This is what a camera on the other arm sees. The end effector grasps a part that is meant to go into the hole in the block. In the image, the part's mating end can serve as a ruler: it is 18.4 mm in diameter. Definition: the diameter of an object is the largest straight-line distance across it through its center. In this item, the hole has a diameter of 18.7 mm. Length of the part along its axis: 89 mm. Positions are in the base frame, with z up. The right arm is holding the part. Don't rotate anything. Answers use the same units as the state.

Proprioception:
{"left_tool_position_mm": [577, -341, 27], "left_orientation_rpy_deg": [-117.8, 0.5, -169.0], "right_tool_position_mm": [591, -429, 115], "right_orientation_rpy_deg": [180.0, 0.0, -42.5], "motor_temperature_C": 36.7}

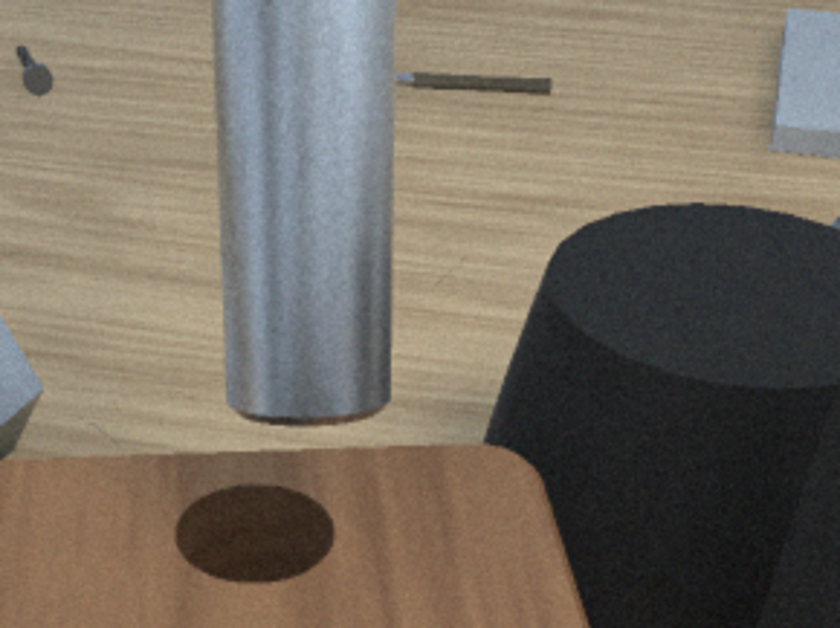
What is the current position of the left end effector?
[577, -341, 27]
